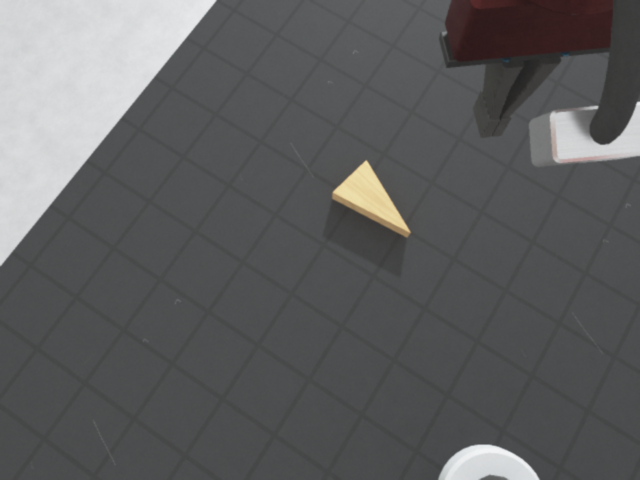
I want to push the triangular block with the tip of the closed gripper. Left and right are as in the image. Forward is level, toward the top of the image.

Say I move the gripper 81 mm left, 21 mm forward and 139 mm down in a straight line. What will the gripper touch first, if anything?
The triangular block
